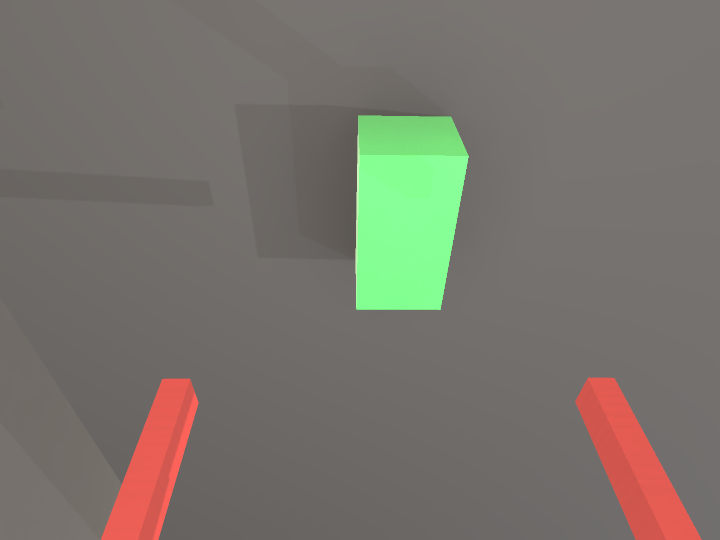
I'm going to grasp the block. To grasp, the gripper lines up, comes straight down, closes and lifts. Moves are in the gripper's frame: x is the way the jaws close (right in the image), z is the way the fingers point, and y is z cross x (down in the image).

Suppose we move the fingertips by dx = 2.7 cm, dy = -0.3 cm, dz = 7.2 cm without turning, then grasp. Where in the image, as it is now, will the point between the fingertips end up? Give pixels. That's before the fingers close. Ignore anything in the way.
(451, 217)

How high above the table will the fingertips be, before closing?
0.9 cm

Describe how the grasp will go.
It's held firmly, and lifts cleanly.
